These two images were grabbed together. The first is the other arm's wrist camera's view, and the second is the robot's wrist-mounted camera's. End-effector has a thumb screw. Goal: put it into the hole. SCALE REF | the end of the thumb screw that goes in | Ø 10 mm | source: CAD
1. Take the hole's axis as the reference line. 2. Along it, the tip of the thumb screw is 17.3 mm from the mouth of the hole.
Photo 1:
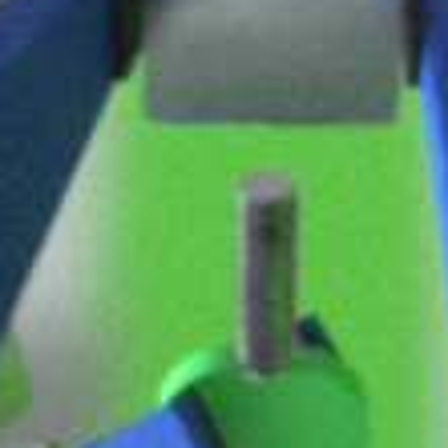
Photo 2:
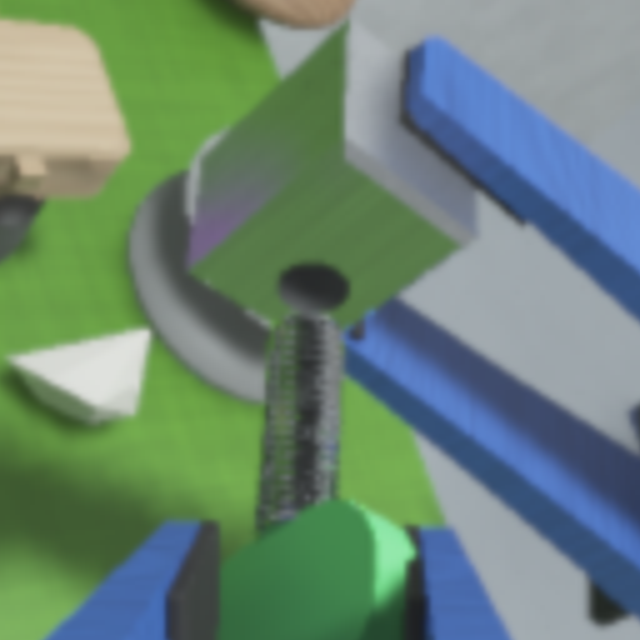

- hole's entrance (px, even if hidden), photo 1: (313, 97)
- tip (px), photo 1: (267, 183)
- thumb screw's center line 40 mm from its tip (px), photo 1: (264, 404)
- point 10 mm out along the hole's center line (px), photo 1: (311, 160)
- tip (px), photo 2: (307, 335)
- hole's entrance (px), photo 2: (313, 288)
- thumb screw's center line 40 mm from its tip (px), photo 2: (291, 603)
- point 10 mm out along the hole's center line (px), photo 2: (310, 341)
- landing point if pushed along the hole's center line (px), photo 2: (312, 240)
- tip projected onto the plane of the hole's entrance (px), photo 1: (268, 80)

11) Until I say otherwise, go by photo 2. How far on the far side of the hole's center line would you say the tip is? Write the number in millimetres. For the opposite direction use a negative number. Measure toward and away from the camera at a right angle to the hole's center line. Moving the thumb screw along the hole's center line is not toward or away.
-9.4

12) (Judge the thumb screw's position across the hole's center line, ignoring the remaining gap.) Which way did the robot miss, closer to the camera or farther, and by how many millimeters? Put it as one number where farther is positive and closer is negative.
-9.4 mm

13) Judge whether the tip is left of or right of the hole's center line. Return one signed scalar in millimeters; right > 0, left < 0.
-0.5

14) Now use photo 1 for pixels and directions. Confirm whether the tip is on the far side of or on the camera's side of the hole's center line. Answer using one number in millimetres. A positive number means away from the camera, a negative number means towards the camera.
6.6

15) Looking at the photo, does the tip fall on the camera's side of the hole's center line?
no

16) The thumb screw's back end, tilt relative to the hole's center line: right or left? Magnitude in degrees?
0°
